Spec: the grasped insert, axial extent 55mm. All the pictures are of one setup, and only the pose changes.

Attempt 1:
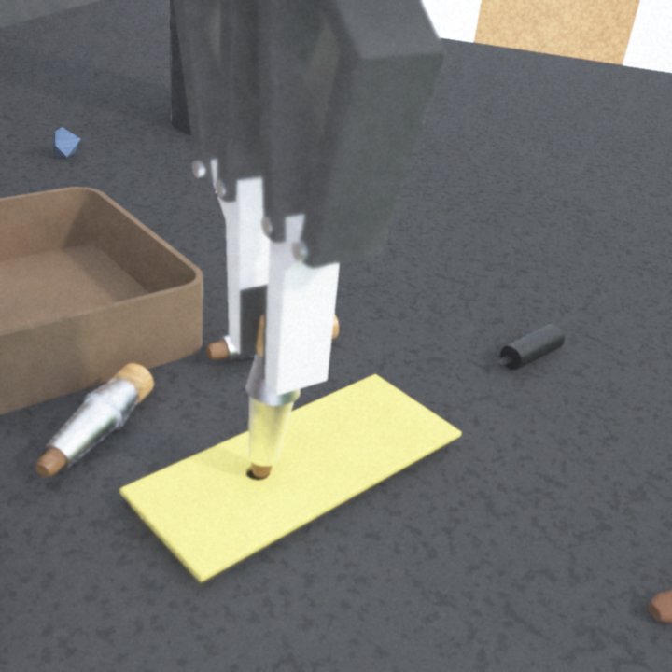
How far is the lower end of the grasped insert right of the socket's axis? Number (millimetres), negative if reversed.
1.0
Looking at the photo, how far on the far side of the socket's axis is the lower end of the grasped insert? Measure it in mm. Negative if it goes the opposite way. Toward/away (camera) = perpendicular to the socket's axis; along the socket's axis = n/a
-1.6
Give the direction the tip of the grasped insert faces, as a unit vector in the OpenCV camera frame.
[-0.16, 0.85, 0.50]

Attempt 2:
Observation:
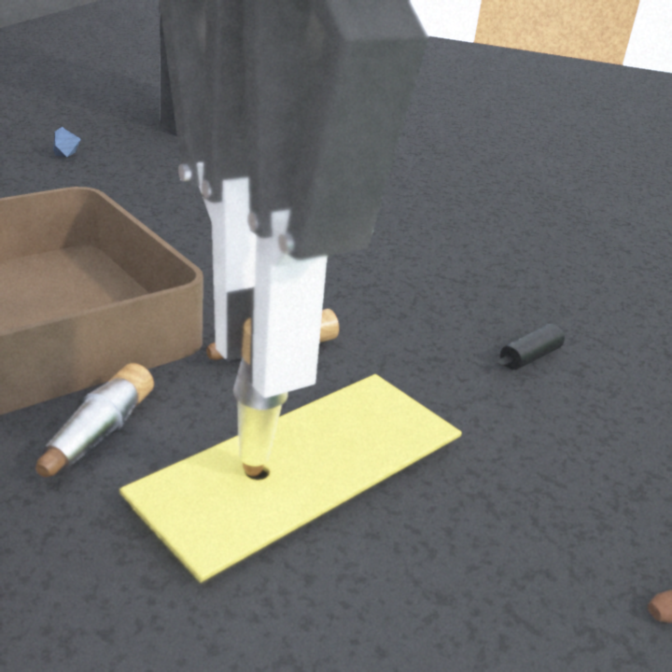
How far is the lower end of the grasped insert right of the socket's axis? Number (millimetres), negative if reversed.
-1.6
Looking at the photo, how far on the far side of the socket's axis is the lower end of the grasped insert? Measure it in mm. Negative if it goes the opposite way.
-0.4
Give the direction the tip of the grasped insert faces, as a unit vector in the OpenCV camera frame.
[-0.13, 0.82, 0.56]

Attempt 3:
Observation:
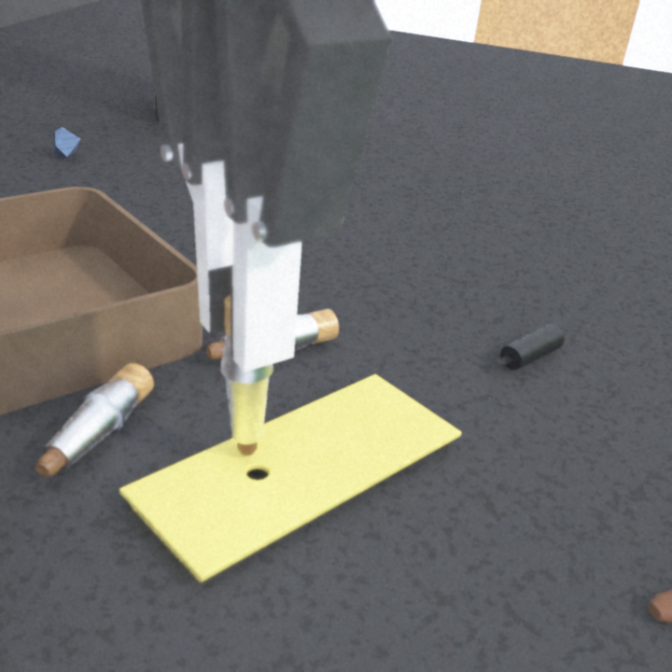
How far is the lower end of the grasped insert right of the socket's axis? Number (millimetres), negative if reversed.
-3.6
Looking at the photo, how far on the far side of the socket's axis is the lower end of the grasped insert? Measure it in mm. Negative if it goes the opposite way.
7.9
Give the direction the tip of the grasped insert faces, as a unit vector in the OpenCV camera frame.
[-0.05, 0.86, 0.50]
